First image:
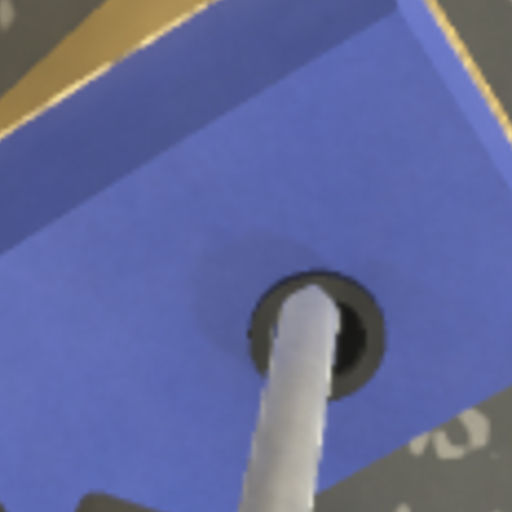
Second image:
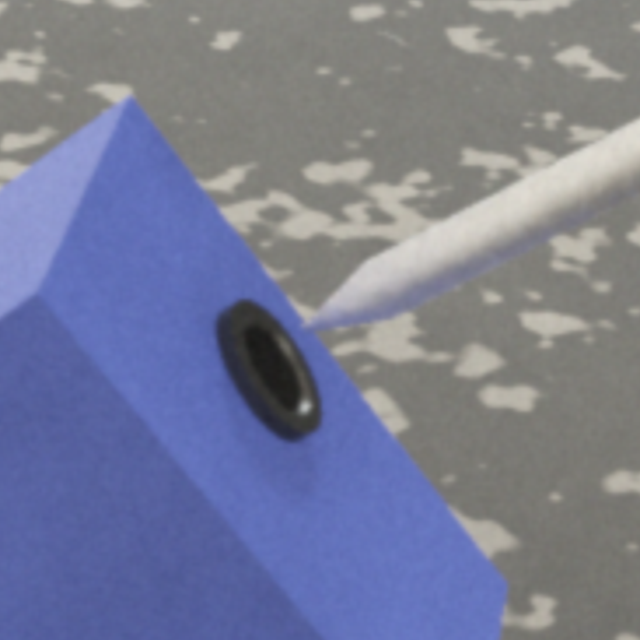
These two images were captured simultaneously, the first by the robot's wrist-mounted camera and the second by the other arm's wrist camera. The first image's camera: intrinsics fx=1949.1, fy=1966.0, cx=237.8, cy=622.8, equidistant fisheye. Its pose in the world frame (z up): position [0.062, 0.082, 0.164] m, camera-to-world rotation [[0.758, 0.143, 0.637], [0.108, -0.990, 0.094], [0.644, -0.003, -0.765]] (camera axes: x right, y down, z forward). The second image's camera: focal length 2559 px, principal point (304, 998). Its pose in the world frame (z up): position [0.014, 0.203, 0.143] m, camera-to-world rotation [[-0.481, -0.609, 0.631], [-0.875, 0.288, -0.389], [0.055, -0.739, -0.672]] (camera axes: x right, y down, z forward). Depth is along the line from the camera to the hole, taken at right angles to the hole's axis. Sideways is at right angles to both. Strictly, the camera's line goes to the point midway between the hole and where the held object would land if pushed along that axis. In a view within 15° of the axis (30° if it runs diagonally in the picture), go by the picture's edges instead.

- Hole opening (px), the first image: (317, 340)
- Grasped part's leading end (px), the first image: (314, 287)
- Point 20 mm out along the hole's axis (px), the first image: (329, 460)
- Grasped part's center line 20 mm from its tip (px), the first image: (295, 393)
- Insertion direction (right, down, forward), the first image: [-0.01, -0.54, 0.84]
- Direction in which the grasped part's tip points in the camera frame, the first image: [0.10, -0.49, 0.86]
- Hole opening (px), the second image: (277, 366)
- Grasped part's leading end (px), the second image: (305, 328)
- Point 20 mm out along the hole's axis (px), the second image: (505, 221)
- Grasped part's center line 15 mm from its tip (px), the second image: (489, 234)
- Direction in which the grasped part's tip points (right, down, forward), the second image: [-0.81, 0.27, 0.52]
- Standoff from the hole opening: 6 mm
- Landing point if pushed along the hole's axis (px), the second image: (235, 373)
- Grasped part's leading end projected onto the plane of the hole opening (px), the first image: (311, 256)
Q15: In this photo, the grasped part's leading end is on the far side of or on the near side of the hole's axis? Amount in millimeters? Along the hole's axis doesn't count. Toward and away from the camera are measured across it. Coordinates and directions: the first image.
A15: Near side, 7 mm
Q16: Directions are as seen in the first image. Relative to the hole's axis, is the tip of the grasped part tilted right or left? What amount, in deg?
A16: Right, 5°
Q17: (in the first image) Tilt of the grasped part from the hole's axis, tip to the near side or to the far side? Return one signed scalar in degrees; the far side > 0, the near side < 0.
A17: 3
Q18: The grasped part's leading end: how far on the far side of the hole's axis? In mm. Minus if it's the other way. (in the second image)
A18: -7
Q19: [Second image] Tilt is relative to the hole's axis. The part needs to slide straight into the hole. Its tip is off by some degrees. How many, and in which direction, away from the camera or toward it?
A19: 4 degrees, away from the camera.
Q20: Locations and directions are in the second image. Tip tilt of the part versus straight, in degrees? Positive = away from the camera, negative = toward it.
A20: +4°
